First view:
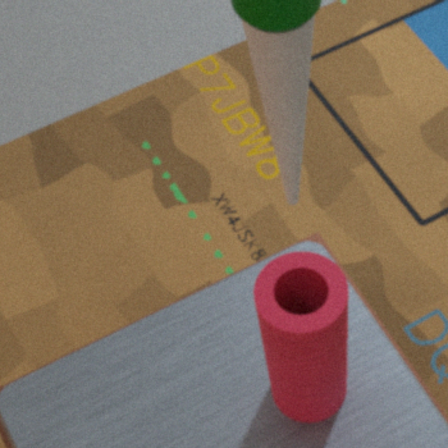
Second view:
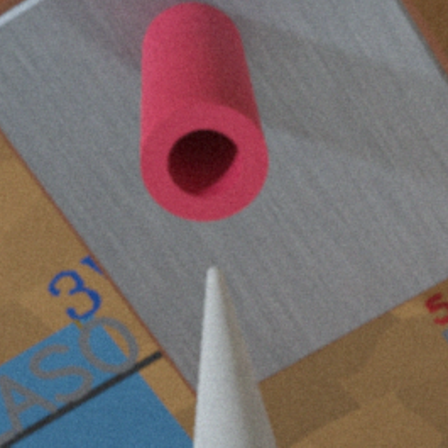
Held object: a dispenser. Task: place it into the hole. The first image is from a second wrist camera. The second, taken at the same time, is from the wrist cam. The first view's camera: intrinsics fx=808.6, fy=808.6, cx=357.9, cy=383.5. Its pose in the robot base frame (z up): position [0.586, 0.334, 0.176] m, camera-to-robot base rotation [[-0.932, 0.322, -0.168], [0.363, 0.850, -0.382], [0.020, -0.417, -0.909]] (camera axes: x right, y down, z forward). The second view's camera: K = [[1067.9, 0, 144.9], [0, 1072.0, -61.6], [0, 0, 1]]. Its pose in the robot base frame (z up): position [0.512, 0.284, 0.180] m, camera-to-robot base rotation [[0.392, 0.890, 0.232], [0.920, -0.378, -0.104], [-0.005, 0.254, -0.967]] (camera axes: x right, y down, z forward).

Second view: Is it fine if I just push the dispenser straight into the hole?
Yes. It's lined up and straight, so push it straight in.
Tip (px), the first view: (292, 200)
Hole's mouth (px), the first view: (301, 291)
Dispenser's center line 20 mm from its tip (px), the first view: (283, 90)
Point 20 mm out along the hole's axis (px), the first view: (294, 216)
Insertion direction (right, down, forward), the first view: [-0.02, 0.42, 0.91]
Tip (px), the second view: (215, 273)
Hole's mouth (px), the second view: (204, 163)
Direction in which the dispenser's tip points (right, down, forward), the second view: [0.00, -0.25, 0.97]
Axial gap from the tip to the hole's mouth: 23.5 mm
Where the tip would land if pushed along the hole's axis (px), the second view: (204, 164)
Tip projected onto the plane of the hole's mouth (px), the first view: (300, 290)

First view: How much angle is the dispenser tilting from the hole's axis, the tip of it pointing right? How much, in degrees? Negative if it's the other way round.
0

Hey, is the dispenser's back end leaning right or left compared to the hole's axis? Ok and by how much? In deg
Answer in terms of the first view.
0°
